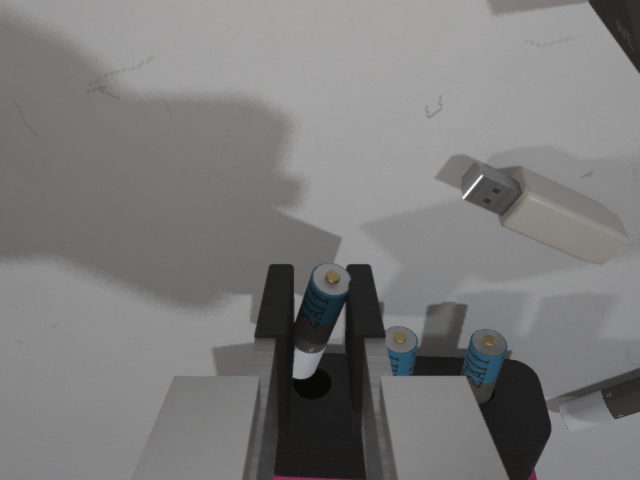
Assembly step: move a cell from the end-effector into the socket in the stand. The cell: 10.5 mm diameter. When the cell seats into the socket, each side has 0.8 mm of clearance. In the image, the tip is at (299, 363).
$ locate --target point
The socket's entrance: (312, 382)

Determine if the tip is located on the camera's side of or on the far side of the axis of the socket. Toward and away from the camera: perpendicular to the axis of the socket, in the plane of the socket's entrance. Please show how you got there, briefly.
Tip at (299, 363), socket at (312, 382)
Gap along the axis ≈ 12.1 mm
Pushed straight in, it lands at (300, 386)
Its miss has a component of 3.5 px towards the camera
Scale that way ≈ 2.71 px/mm
Offset = 3.5 / 2.71 = 1.3 mm
Answer: camera's side

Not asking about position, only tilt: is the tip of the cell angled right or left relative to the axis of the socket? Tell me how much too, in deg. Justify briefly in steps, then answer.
Tip at (299, 363)
30 mm back along its center line: (320, 309)
If it were straight, that would be at (296, 296)
The difference has a component of 23.1 px right
At about 3.78 px/mm, that's 23.1 / 3.78 = 6.1 mm
Its back end leans asin(6.1 / 30) = 12° that way, so its tip points left
Answer: left, 12 degrees

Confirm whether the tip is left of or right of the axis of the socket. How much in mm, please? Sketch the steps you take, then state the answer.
Tip at (299, 363), socket at (312, 382)
Gap along the axis ≈ 12.1 mm
Pushed straight in, it lands at (300, 386)
Its miss has a component of 12.3 px left
Scale that way ≈ 3.18 px/mm
Offset = 12.3 / 3.18 = 3.9 mm
Answer: left, 3.9 mm

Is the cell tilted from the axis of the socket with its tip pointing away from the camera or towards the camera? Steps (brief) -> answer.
Tip at (299, 363)
30 mm back along its center line: (320, 309)
If it were straight, that would be at (296, 296)
The difference has a component of 11.8 px towards the camera
At about 2.84 px/mm, that's 11.8 / 2.84 = 4.2 mm
Its back end leans asin(4.2 / 30) = 8° that way, so its tip points away from the camera
Answer: away

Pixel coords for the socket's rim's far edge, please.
(311, 366)

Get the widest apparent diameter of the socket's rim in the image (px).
38 px

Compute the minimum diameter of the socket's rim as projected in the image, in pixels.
32 px

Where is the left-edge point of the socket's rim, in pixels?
(293, 383)

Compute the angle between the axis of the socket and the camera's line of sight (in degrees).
34 degrees

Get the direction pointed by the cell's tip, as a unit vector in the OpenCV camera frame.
[-0.21, 0.62, 0.75]
